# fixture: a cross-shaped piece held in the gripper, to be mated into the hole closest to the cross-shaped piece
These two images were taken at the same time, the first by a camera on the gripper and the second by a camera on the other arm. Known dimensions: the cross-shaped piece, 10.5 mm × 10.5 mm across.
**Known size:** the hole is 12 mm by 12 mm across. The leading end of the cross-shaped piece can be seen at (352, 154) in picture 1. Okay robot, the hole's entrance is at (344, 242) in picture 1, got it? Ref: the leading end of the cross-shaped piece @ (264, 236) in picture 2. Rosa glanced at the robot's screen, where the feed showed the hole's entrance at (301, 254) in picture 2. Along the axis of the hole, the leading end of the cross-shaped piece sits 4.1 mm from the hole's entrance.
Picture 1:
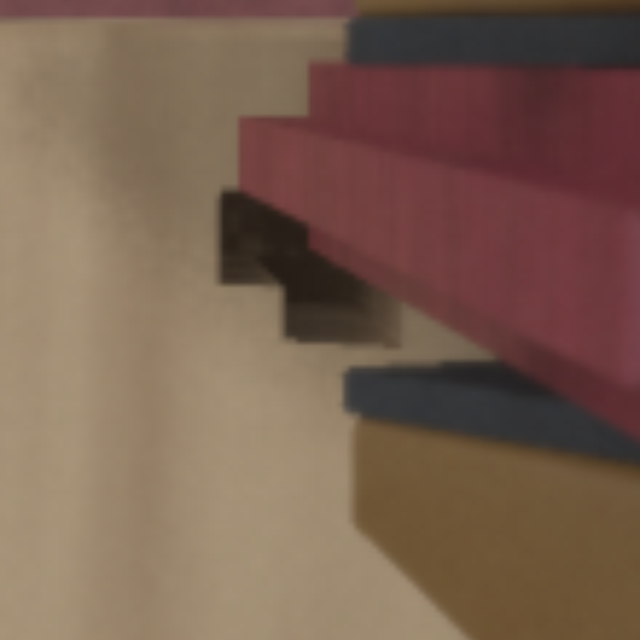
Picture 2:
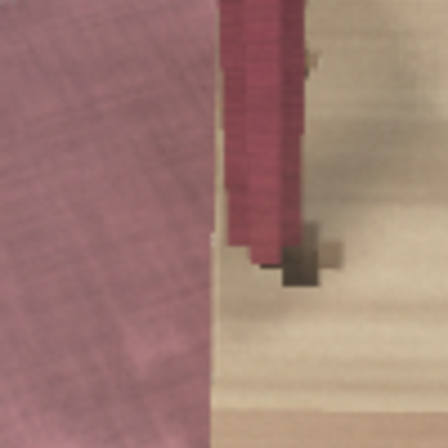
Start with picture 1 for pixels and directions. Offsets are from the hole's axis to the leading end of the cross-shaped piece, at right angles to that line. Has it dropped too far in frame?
No
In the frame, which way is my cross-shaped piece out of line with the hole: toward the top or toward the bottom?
top
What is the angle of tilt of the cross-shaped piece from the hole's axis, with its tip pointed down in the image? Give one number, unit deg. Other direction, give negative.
2.3
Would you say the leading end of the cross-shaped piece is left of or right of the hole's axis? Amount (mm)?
left, 0.4 mm
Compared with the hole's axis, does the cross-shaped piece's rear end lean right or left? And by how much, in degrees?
left, 0.5°
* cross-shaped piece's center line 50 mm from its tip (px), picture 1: (581, 216)
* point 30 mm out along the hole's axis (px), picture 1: (454, 323)
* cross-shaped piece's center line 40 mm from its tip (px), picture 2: (262, 34)
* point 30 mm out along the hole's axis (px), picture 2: (312, 110)
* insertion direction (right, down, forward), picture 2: [-0.01, 0.64, 0.77]
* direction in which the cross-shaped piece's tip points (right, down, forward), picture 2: [0.03, 0.64, 0.77]
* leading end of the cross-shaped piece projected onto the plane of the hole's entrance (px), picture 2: (263, 255)
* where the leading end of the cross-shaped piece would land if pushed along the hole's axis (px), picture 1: (340, 148)
